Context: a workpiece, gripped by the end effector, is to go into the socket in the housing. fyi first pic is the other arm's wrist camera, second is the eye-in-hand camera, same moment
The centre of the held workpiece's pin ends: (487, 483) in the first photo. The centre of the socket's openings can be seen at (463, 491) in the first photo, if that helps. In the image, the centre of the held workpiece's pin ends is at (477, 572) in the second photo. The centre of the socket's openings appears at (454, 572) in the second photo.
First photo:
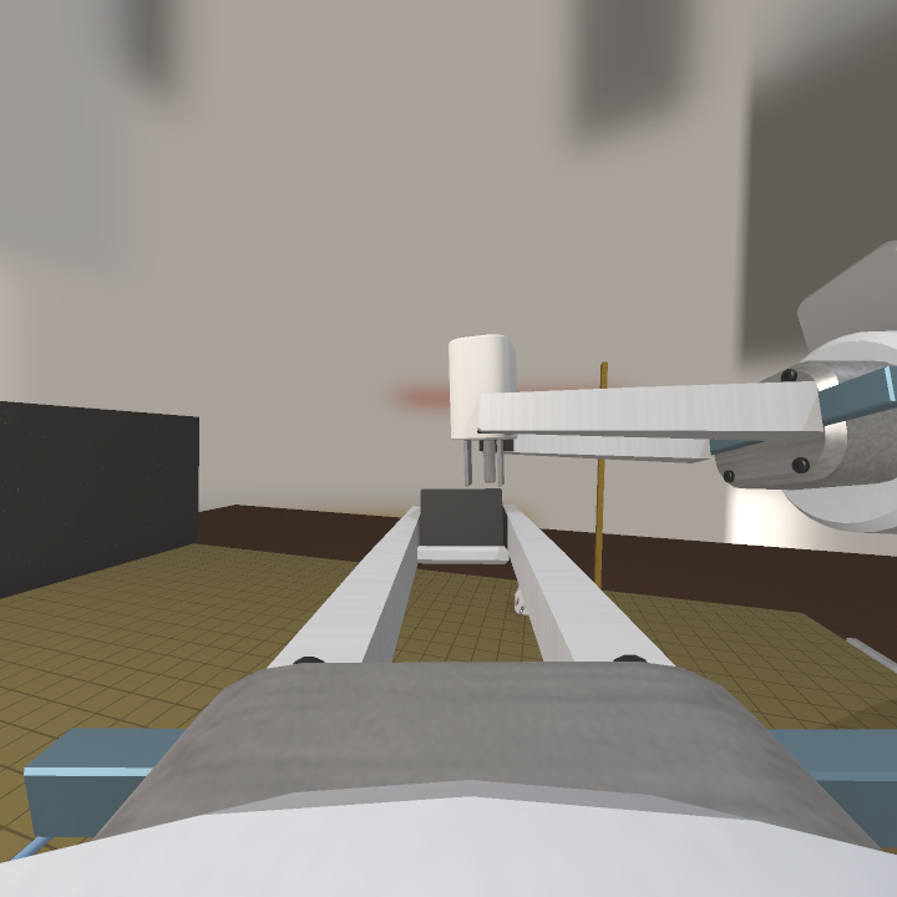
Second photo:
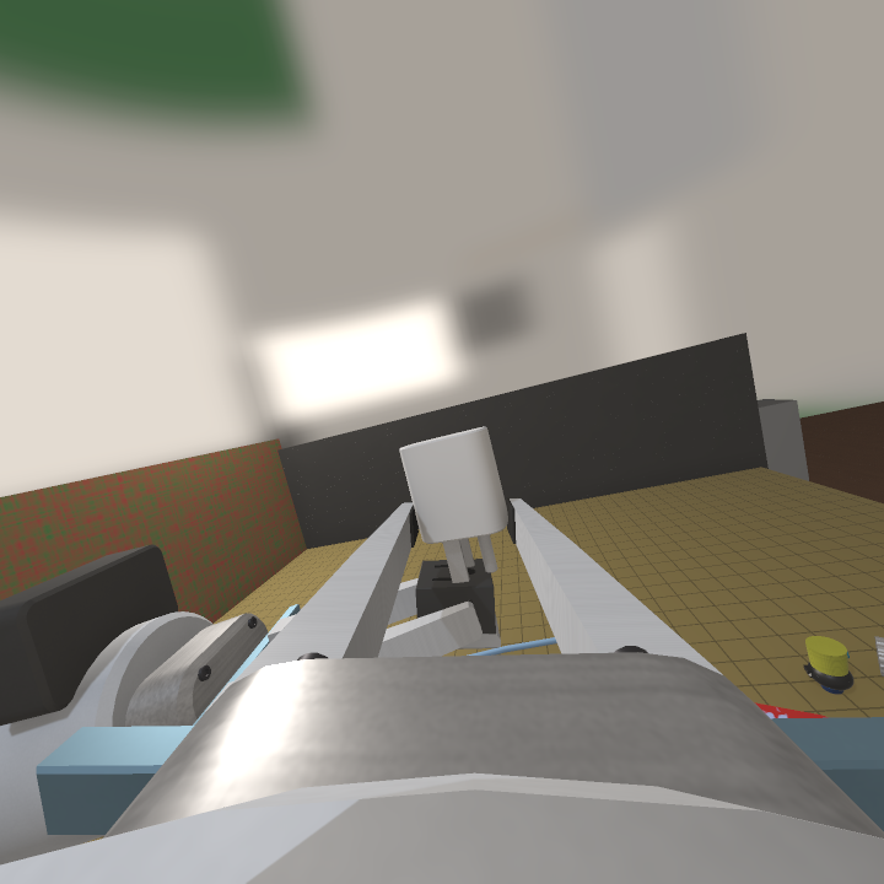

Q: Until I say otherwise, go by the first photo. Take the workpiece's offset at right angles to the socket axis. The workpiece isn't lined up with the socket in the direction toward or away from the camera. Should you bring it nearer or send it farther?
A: Nearer
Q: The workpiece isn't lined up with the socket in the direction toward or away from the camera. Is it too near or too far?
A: Too far
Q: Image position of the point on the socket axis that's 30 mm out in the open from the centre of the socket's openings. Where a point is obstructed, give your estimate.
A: (462, 413)
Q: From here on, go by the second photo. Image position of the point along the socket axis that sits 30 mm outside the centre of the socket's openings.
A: (451, 500)
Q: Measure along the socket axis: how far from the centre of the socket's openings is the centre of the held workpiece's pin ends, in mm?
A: 3 mm
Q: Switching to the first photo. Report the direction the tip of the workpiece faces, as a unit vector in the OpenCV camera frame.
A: [0.03, 1.00, 0.01]
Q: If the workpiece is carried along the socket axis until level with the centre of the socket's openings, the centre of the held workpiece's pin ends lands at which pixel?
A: (487, 492)
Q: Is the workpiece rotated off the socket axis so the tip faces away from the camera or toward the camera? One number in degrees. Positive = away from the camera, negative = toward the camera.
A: 11.1
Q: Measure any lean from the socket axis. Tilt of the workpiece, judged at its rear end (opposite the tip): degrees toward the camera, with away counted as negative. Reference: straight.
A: 11.1°
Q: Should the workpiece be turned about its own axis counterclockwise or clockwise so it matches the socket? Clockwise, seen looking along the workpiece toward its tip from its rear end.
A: Counterclockwise
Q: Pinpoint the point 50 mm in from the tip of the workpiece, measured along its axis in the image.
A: (484, 357)
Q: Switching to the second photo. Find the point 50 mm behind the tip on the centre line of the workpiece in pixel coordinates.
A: (446, 447)
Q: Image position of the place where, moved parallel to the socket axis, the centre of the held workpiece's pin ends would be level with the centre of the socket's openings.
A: (477, 581)
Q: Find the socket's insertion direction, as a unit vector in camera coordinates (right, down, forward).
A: [0.05, 1.00, 0.06]
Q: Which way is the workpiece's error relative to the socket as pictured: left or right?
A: Right
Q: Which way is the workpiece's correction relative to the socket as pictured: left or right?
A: Left
